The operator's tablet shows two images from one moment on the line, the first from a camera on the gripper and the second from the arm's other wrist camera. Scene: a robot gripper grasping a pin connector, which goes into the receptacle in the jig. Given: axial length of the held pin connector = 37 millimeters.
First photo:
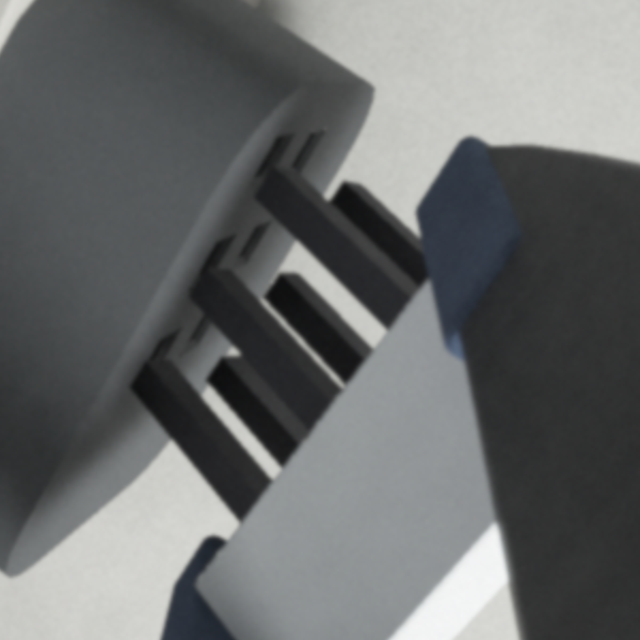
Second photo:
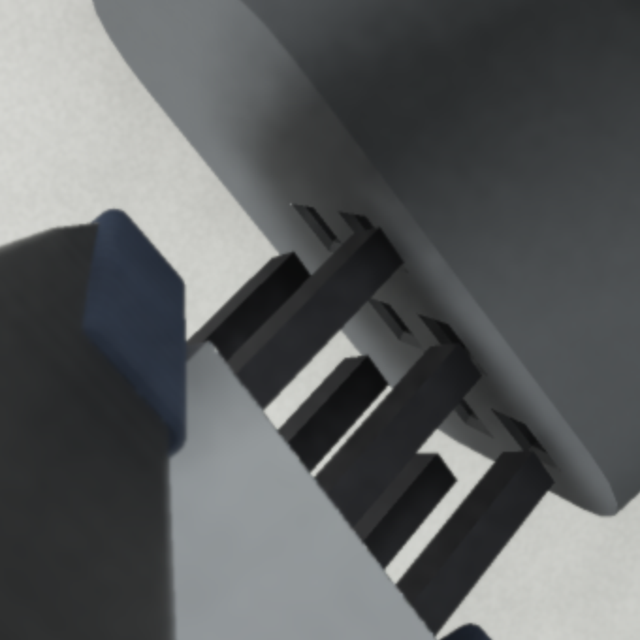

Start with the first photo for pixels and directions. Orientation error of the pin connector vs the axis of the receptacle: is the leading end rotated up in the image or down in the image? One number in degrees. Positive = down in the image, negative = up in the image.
-11
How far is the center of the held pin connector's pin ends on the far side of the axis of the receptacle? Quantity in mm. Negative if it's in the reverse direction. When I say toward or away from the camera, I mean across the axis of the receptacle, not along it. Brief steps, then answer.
The first photo: leading end at (246, 283), receptacle at (232, 253)
The second photo: leading end at (408, 366), receptacle at (421, 333)
Let g be the gap along the axis, d the offset away from the first photo's camera, and s the offset downward in the first photo
s ≈ 1.8 mm
In the first photo it looks 2.9 mm out along the axis: 0.98 g + 0.21 d = 2.9
In the second photo it looks 1.4 mm across the axis (down is positive): -0.69 d - 0.73 s = 1.4
Solving: g = 3.8 mm, d = -3.9 mm
Answer: -3.9
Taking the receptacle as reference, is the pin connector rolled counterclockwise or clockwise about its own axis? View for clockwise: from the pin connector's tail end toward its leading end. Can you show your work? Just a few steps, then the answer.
Across its leading end, its midline runs from (179, 382) to (320, 175)
Matched to the receptacle, that would run from (177, 382) to (322, 175)
So it's rolled about 2° counterclockwise
Answer: counterclockwise
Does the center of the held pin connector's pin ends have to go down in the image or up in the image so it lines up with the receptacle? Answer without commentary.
up
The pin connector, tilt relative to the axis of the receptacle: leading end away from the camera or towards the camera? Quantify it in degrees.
away, 19°
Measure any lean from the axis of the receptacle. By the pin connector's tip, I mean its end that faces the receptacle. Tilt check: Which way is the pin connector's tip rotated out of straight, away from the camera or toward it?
The tip is rotated 19° away from the camera.
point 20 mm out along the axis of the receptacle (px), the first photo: (388, 359)
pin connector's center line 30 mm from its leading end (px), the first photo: (447, 497)
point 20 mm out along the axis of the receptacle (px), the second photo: (261, 479)
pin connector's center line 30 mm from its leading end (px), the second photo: (190, 610)
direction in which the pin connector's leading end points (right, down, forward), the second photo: [0.66, -0.65, 0.38]
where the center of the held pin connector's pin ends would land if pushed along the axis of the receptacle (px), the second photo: (440, 337)
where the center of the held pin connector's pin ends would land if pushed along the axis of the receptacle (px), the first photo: (216, 263)
